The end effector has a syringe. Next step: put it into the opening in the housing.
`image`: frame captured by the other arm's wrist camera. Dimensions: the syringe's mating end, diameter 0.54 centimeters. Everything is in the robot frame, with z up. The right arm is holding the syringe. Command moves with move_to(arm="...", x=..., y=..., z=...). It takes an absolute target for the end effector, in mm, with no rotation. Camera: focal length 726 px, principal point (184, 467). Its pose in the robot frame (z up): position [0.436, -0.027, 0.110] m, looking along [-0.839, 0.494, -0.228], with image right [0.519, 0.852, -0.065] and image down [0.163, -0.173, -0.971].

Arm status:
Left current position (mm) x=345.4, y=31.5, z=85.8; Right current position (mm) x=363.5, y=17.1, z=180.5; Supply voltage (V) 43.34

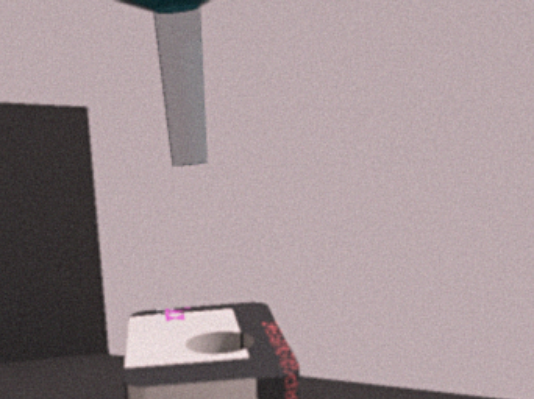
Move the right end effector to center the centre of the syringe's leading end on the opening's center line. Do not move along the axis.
move_to(arm="right", x=368.0, y=17.1, z=179.5)
